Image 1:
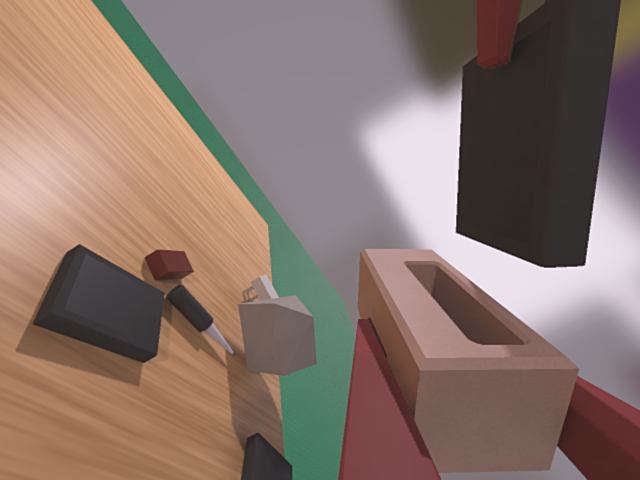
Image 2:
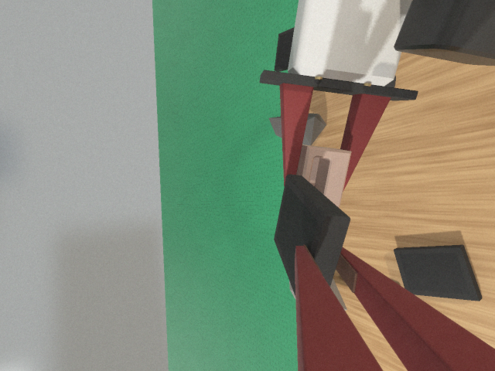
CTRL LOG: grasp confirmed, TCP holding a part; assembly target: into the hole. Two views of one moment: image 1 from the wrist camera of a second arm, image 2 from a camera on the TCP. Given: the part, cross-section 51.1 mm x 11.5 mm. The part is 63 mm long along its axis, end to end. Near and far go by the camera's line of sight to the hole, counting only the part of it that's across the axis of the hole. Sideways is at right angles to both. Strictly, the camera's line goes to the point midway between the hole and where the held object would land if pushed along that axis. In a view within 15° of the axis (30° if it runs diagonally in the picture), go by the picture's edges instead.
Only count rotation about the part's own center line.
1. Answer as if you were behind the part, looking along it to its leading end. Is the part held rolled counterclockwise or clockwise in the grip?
clockwise

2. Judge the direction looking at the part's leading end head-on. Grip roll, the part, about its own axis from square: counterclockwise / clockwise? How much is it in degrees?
counterclockwise, 6°

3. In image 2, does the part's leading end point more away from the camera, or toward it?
away

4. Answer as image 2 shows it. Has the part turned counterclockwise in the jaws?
no

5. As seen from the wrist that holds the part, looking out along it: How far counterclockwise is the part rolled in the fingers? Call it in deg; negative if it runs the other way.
-6
